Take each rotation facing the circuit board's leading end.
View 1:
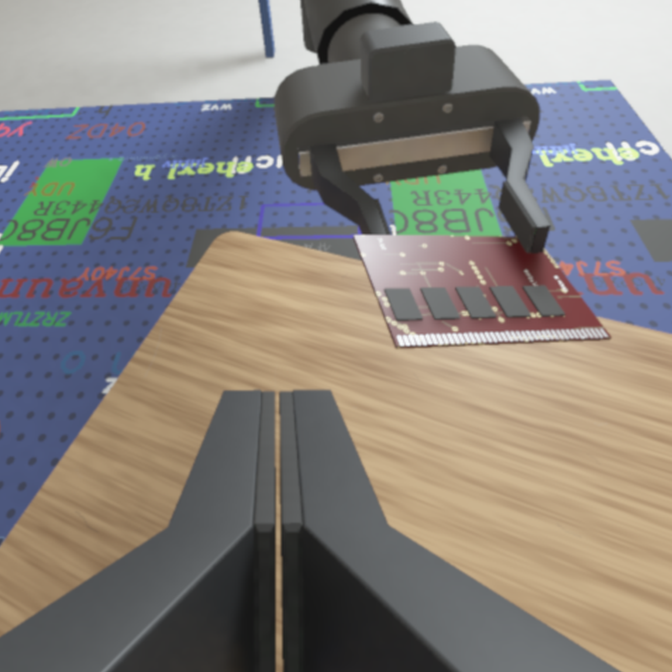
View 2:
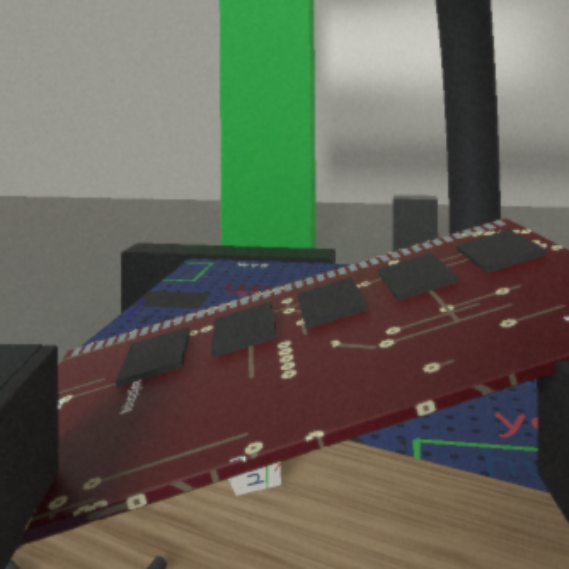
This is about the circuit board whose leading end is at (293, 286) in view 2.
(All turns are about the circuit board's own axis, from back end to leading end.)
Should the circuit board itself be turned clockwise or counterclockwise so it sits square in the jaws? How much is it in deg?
Counterclockwise, 15°
